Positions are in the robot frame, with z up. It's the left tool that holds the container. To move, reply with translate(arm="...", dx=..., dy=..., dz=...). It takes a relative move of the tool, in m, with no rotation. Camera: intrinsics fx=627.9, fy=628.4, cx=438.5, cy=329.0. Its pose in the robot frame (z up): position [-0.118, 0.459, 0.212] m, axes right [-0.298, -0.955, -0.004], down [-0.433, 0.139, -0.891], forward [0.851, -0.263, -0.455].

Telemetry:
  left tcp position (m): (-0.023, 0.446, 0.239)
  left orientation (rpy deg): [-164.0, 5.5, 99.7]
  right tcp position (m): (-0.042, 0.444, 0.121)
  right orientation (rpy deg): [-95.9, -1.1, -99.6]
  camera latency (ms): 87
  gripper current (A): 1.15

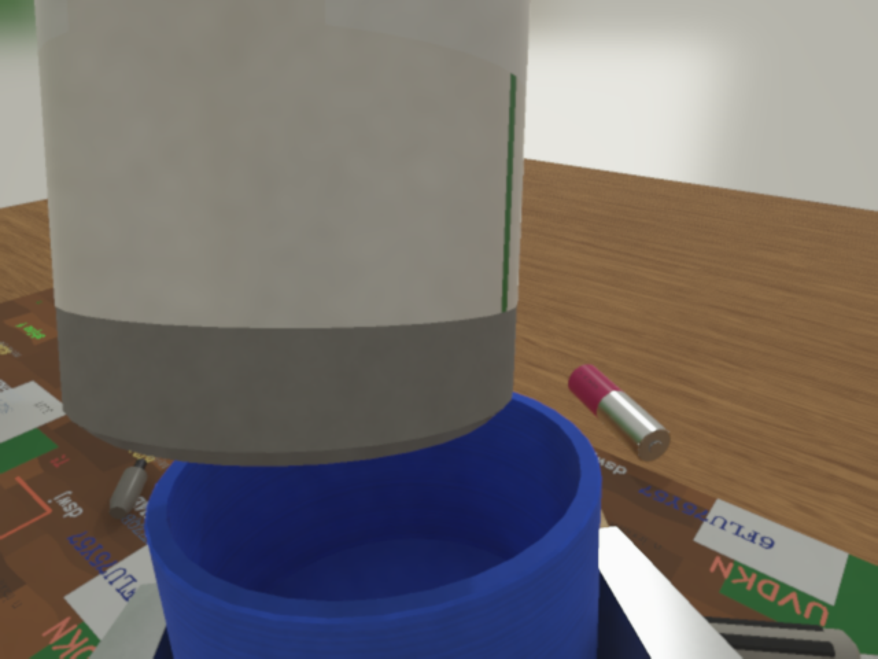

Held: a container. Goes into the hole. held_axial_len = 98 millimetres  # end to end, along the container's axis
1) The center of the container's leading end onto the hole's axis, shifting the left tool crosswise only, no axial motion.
translate(arm="left", dx=0.009, dy=-0.010, dz=-0.001)
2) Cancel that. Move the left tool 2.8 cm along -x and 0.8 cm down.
translate(arm="left", dx=-0.028, dy=0.000, dz=-0.008)
